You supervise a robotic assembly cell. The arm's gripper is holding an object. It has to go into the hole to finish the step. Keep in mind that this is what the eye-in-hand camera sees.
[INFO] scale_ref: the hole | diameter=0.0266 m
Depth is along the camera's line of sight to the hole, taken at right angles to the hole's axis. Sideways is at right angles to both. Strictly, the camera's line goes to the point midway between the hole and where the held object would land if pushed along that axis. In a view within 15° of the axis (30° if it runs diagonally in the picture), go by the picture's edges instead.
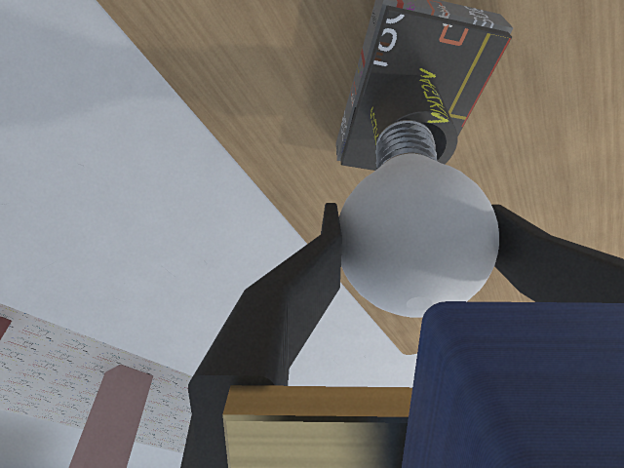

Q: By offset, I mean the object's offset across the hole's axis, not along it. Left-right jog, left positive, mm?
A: -5 mm

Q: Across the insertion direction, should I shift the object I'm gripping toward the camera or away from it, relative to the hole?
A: I should shift it away from the camera.

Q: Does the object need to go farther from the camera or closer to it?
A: Farther from the camera, by 6 mm.

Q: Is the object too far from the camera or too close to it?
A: Too close to the camera, by 6 mm.

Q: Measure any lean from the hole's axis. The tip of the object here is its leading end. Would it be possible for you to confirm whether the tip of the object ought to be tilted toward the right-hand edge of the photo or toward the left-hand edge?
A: It ought to be tilted toward the left-hand edge.

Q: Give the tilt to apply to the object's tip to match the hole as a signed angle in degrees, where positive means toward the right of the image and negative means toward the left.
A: -5°

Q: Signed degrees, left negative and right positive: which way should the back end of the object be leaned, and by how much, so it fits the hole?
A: +5°
